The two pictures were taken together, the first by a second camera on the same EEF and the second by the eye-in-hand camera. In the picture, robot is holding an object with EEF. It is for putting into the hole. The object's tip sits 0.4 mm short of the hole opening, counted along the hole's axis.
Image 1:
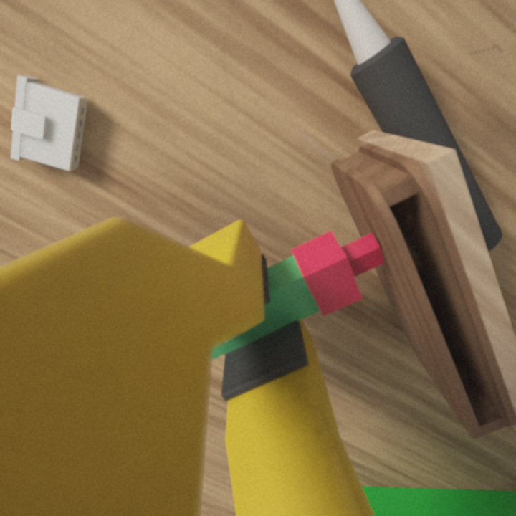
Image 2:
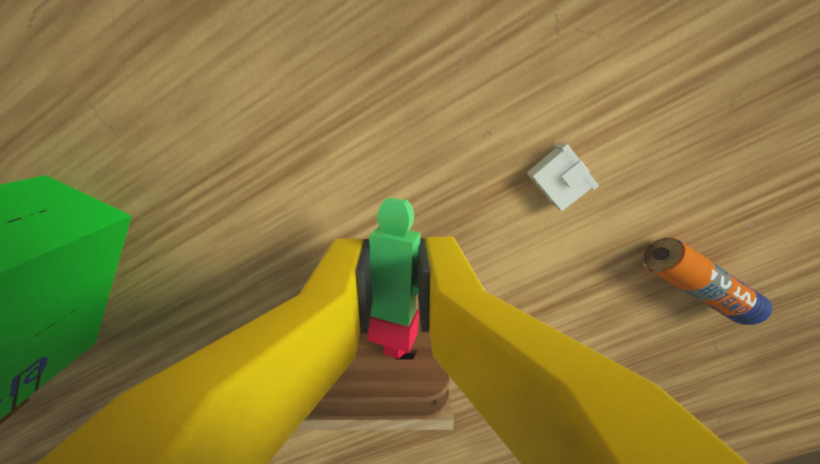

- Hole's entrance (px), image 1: (374, 234)
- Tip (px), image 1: (379, 250)
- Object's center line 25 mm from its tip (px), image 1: (278, 297)
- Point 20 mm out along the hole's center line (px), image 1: (292, 274)
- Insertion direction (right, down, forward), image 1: [0.88, -0.44, -0.15]
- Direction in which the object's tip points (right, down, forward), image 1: [0.90, -0.43, -0.11]
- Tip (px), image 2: (392, 353)
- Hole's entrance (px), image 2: (404, 354)
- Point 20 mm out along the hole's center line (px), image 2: (404, 308)
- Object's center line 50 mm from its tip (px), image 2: (395, 224)
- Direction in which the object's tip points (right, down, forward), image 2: [-0.03, 0.90, 0.43]
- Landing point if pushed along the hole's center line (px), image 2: (392, 354)
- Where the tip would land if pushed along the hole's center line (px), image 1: (380, 249)

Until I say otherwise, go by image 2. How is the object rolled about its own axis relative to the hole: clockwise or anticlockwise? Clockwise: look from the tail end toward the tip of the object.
Clockwise

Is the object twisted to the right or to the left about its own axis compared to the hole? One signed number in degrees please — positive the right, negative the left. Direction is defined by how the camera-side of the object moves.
-20

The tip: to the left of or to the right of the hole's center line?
Left

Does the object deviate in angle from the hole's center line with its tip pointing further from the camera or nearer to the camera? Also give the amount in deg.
Further, 2°

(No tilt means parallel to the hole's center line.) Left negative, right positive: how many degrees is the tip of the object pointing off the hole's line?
-2°

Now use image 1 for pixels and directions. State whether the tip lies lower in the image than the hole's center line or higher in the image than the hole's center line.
Lower

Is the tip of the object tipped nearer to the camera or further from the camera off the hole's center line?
Further

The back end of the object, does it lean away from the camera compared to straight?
No
